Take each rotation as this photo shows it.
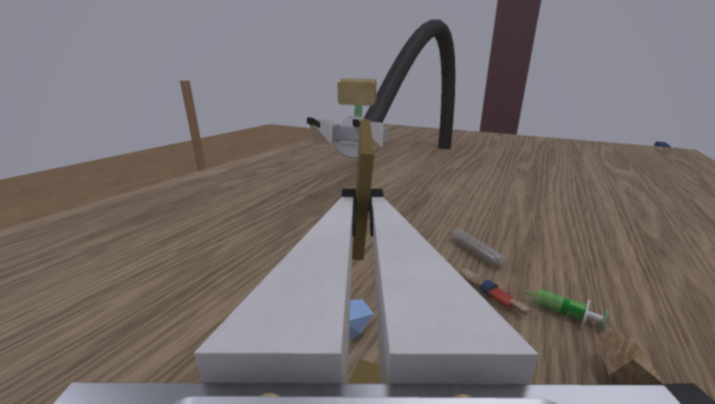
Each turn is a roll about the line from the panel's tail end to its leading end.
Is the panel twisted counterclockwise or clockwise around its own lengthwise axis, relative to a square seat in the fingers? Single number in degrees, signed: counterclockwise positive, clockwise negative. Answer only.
-5
